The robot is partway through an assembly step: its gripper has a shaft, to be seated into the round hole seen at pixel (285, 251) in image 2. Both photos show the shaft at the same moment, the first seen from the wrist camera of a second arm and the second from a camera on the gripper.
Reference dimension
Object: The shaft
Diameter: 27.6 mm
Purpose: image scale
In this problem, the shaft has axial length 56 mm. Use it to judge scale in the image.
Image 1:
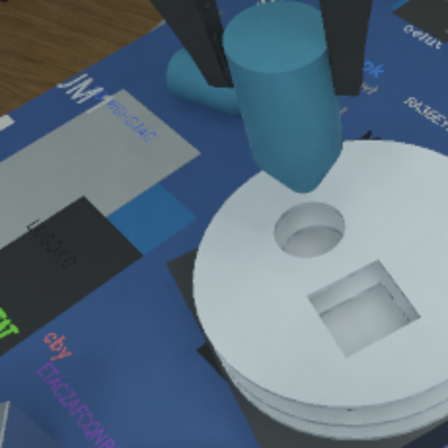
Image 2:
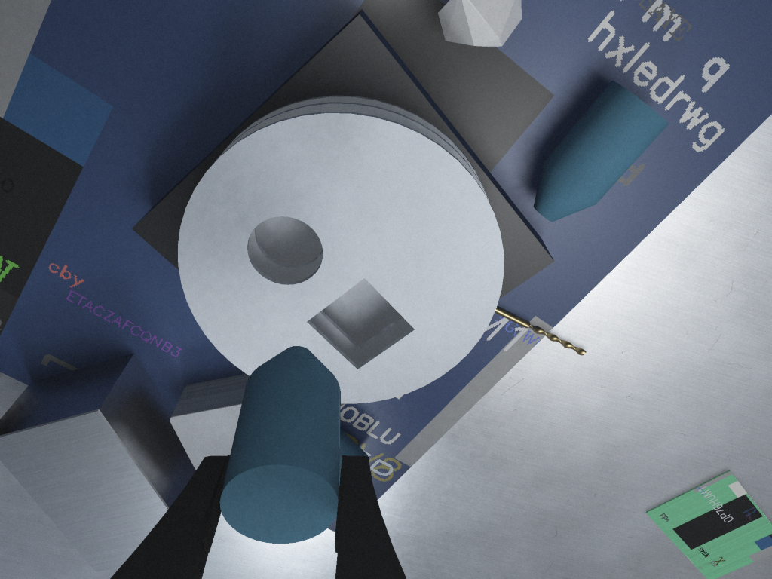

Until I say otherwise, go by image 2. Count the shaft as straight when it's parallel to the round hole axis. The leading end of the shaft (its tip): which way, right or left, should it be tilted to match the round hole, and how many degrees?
Right, 3°
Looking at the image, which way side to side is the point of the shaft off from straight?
Left
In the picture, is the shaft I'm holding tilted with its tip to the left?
Yes
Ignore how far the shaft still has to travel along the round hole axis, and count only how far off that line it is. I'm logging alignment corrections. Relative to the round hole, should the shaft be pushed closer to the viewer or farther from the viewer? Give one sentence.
It should be pushed closer to the viewer.
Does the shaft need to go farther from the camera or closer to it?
Closer to the camera, by 12.5 mm.
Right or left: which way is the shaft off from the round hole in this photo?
It's off to the right.
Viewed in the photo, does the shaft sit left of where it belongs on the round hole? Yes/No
No
